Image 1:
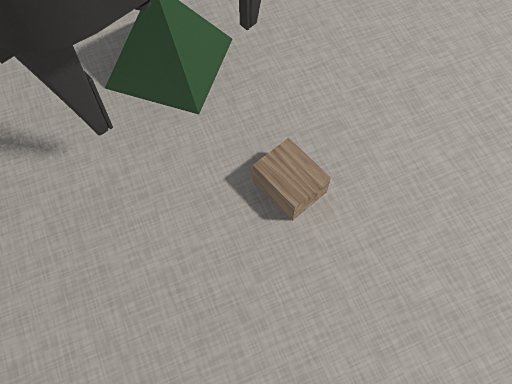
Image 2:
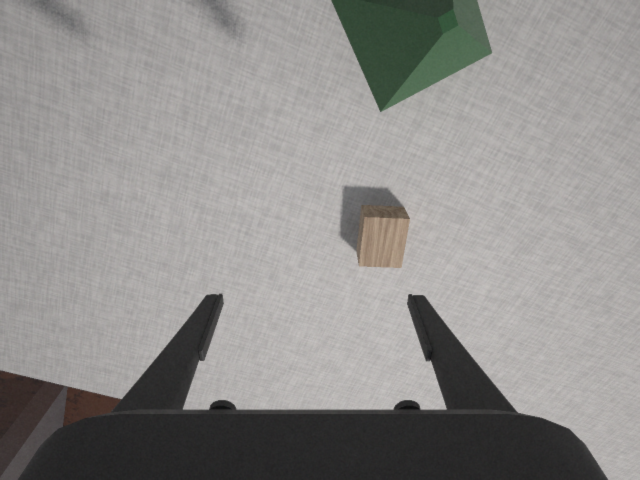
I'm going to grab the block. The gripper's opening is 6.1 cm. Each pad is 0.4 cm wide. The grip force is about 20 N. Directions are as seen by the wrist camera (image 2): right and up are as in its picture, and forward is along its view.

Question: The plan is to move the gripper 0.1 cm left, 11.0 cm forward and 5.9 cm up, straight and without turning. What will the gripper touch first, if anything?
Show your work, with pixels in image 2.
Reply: Path of the gripper's tip: (315, 298) to (316, 175)
Height above the table: 10.3 cm to -2.2 cm
After 10.3 cm, a finger hits the table at (370, 191).
Answer: The table

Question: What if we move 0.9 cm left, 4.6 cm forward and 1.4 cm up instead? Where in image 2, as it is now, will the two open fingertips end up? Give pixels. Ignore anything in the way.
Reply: (228, 252) and (363, 253)

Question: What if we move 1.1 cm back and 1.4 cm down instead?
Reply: (214, 348) and (415, 349)

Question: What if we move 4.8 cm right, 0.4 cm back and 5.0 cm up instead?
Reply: (371, 144) and (560, 145)

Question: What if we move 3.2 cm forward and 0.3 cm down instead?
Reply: (242, 293) and (390, 293)

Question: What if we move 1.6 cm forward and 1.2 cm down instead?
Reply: (234, 323) and (397, 323)

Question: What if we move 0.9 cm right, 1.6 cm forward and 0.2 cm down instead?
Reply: (258, 298) and (422, 299)

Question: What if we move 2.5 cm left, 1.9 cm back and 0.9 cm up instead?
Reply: (119, 277) and (336, 278)
